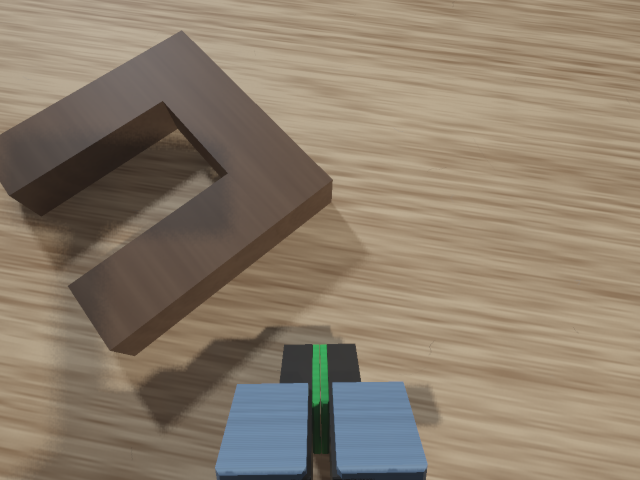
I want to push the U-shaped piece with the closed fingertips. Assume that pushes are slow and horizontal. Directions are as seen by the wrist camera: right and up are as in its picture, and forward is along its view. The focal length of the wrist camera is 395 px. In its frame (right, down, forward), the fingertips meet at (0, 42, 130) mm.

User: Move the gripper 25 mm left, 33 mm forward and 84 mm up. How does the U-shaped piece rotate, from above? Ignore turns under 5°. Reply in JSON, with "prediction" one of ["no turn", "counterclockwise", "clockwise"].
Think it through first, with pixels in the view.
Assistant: The push goes from (320, 367) to (258, 138).
In the view, it goes mostly up.
The center of mass is at (174, 166).
The push's line passes right of the center of mass.
Pushing up, right of the center of mass, turns it counterclockwise.
Answer: {"prediction": "counterclockwise"}

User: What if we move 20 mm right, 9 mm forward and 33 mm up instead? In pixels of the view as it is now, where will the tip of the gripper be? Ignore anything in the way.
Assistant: (377, 266)

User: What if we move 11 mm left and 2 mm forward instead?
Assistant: (288, 365)
